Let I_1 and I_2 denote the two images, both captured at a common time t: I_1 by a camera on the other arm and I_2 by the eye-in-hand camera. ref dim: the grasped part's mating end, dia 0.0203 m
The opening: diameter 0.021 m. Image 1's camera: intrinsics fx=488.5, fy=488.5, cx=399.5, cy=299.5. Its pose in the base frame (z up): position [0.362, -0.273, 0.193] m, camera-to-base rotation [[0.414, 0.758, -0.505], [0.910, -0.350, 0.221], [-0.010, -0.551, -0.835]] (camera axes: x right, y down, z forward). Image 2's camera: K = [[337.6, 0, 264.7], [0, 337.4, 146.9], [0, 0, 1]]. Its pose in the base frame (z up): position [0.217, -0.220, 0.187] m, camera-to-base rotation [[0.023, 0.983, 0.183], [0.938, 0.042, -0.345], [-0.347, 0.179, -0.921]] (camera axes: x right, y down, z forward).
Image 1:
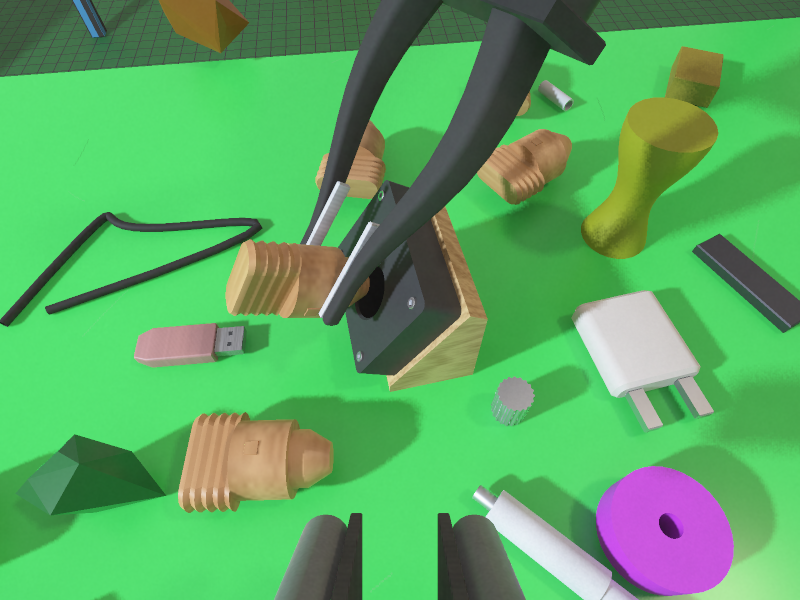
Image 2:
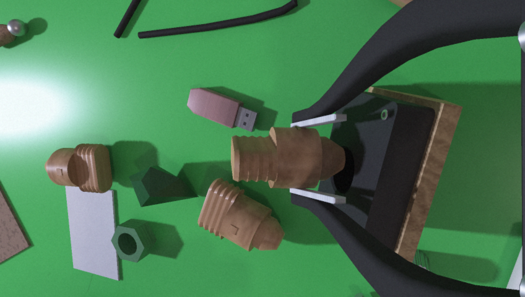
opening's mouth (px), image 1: [368, 291]
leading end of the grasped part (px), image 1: [363, 283]
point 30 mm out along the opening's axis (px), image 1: [298, 278]
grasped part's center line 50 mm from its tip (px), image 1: [236, 279]
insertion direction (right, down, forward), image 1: [0.82, 0.15, 0.55]
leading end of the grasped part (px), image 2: [341, 158]
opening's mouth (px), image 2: [341, 170]
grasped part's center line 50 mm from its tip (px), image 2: [232, 156]
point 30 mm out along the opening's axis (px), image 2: [280, 164]
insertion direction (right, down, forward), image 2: [0.96, 0.11, 0.25]
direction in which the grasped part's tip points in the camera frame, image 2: [0.99, 0.02, 0.15]
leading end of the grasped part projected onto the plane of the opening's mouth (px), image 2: [342, 158]
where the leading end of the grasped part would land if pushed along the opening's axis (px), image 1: [364, 283]
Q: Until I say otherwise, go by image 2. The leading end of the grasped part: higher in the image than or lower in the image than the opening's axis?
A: higher
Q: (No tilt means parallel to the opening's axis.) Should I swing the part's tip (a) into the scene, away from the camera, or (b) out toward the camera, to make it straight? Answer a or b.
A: a
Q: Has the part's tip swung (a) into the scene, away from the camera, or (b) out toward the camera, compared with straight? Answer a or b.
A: b
